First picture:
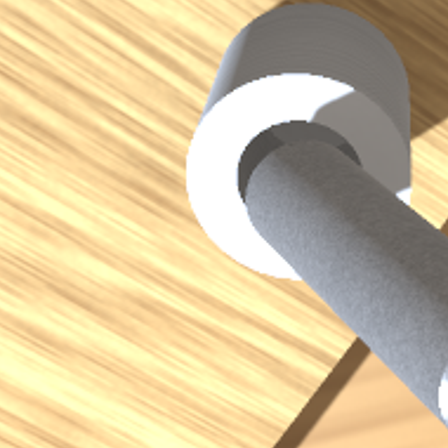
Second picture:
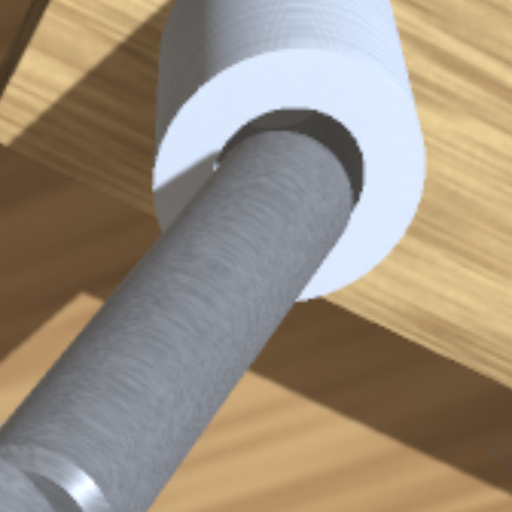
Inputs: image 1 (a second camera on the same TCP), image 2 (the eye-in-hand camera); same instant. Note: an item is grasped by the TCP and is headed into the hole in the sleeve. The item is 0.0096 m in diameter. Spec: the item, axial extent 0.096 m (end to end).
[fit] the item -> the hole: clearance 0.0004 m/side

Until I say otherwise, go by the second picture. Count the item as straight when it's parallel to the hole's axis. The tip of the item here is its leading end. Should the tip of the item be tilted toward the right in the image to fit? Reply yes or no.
no
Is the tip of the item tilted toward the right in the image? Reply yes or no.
yes
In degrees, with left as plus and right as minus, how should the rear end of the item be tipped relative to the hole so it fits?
-21°
